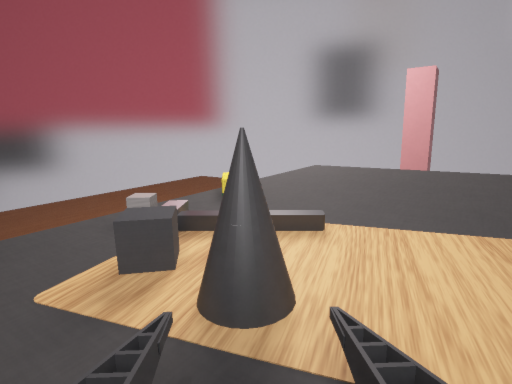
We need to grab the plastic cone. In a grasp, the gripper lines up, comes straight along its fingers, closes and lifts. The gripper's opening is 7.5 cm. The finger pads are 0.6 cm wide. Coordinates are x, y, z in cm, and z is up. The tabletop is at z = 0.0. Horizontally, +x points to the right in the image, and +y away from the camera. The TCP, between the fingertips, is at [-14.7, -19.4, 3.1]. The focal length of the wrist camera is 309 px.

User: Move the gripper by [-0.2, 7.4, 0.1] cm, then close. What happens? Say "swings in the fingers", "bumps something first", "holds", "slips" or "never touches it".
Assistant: holds
